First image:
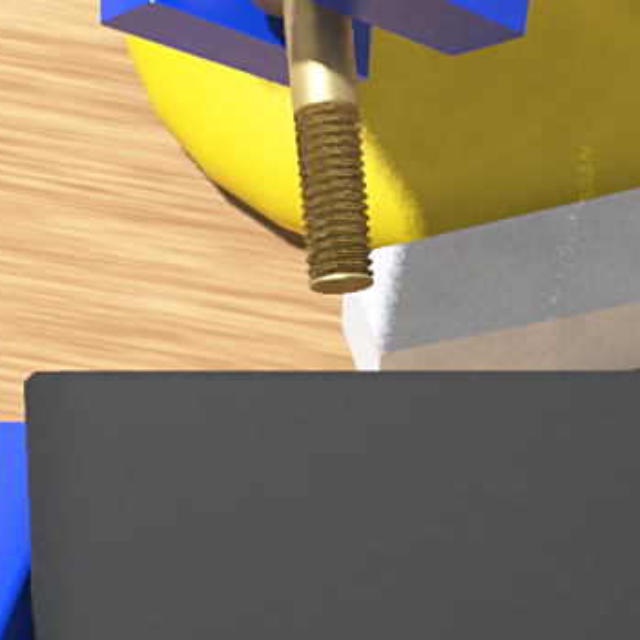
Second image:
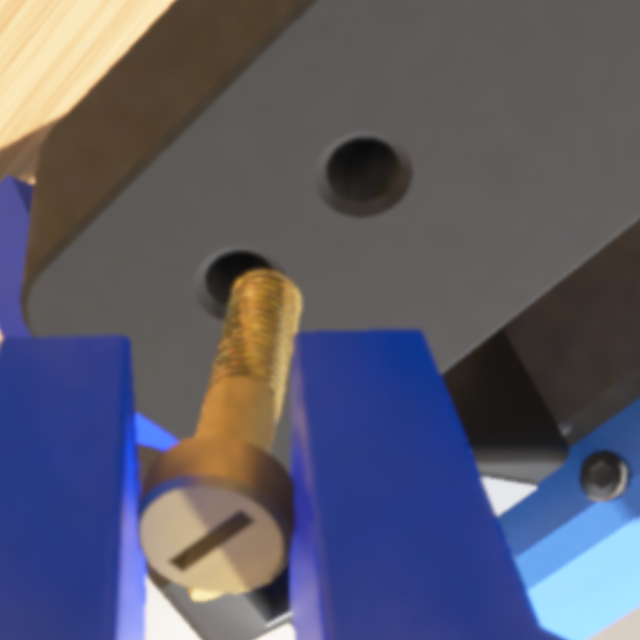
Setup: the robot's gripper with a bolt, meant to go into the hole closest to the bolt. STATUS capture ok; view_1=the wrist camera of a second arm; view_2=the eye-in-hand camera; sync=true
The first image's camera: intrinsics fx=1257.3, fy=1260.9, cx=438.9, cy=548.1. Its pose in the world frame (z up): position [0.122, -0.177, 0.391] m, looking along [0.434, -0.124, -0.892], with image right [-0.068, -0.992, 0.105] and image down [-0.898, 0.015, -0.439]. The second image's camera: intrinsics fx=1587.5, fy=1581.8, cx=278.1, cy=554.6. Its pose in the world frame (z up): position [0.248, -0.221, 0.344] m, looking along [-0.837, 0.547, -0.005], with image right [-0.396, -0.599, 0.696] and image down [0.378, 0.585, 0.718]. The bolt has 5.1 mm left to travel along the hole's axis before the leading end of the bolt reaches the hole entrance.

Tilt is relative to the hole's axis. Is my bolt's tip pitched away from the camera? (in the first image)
No.

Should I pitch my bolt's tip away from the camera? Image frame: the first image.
Yes.

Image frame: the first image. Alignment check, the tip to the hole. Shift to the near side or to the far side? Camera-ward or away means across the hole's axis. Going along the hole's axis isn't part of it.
Near side

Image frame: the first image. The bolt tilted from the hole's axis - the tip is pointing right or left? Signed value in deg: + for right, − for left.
+4

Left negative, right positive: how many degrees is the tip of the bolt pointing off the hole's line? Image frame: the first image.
4°

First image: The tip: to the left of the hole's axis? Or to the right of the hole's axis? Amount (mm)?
Right, 3.0 mm

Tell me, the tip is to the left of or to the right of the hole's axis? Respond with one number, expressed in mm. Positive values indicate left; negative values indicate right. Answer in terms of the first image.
-3.0
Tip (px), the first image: [342, 286]
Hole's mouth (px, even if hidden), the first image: [290, 376]
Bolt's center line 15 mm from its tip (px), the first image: [318, 30]
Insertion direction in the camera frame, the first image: [0.00, 0.99, 0.12]
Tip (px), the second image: [267, 297]
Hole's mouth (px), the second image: [240, 285]
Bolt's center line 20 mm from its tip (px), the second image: [212, 534]
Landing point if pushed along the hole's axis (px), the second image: [263, 246]
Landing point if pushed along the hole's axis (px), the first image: [342, 376]
